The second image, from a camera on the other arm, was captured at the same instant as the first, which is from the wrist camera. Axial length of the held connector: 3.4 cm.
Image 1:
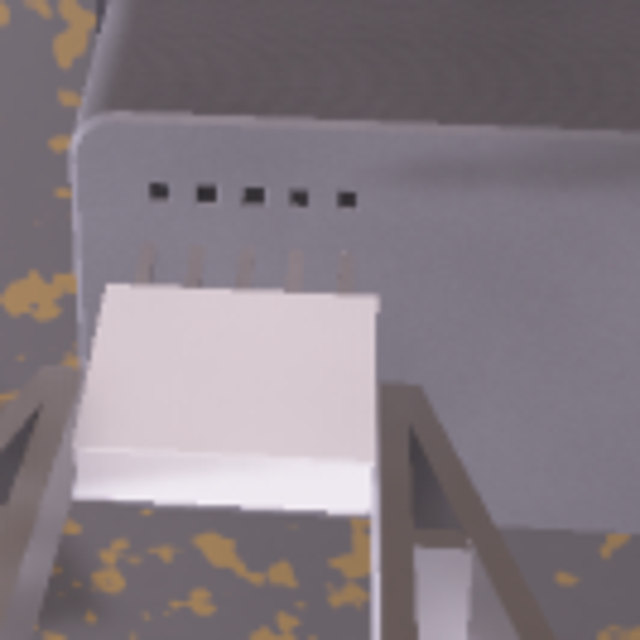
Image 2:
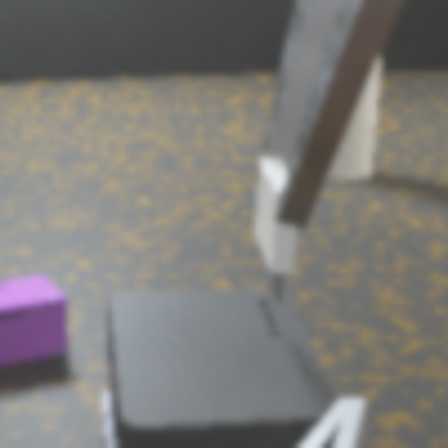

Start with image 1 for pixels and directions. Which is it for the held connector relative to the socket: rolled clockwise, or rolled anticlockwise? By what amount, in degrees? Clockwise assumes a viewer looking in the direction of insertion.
0°
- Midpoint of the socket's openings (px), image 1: [254, 197]
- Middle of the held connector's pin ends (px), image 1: [247, 253]
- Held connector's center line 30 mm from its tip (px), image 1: [226, 449]
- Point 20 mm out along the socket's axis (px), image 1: [241, 310]
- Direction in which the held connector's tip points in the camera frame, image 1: [0.09, -0.53, 0.84]
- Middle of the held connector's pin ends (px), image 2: [271, 286]
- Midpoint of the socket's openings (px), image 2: [269, 317]
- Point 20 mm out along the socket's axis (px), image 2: [273, 255]
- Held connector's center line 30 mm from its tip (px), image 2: [278, 188]
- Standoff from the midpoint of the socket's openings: 10 mm
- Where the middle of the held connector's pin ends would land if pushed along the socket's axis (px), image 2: [269, 317]
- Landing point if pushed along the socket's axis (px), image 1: [253, 197]

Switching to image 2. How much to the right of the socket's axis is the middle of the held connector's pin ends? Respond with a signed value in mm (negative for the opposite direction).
0

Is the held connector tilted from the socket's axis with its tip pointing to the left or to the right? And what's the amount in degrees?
0°

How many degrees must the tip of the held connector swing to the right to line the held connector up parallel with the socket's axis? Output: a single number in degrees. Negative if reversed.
0

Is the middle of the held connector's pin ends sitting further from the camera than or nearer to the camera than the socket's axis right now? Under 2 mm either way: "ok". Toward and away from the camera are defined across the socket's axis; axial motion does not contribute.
ok
